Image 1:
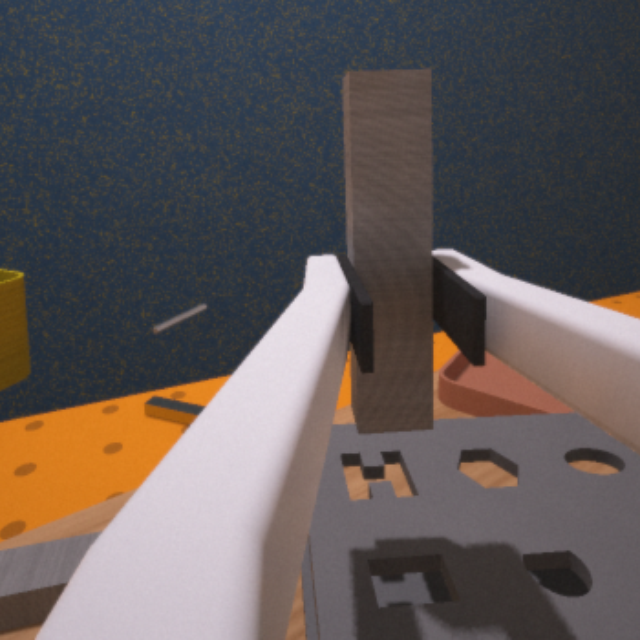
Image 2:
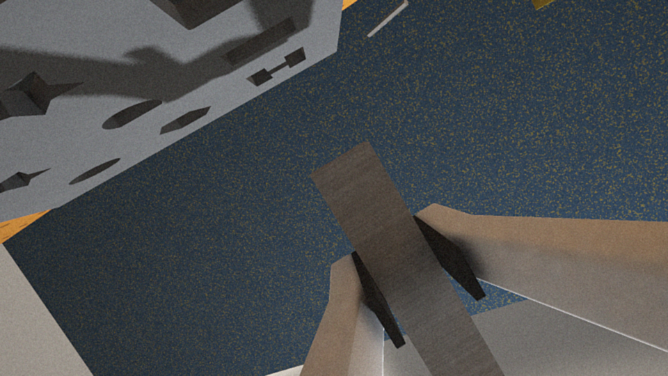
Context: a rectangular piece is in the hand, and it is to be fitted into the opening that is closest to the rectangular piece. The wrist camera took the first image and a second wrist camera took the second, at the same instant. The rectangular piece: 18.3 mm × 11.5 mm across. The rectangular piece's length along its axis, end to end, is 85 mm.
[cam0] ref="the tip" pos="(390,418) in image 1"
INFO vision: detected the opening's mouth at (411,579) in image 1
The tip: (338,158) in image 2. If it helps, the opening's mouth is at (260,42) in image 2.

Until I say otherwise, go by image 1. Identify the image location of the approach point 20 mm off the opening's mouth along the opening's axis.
(414,502)

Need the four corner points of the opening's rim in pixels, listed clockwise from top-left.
(367,559), (441,554), (460,600), (378,607)

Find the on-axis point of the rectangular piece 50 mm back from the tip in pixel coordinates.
(387,222)

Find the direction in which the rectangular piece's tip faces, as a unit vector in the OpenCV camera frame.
[0.04, 0.99, 0.12]

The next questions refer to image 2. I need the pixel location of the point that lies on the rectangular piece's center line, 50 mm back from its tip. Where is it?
(423,301)

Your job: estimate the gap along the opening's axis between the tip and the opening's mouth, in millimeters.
34.9 mm

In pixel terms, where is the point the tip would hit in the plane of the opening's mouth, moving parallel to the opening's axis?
(277,45)

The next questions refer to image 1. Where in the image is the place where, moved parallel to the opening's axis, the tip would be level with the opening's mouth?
(387,543)

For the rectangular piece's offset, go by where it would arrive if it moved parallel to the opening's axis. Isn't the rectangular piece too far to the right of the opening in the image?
No

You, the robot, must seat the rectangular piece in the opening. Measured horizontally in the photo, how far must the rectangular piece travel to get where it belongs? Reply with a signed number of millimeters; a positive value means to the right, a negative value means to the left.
+6.3 mm

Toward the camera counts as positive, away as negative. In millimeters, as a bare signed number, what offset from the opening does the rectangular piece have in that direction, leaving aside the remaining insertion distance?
-9.1

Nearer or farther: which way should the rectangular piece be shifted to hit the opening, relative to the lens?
Nearer

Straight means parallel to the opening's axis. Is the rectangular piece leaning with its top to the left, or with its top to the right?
Top to the left

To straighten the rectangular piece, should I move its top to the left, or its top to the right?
Top to the right

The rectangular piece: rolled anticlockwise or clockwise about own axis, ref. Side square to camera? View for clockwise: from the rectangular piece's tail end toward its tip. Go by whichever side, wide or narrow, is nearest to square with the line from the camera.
Anticlockwise
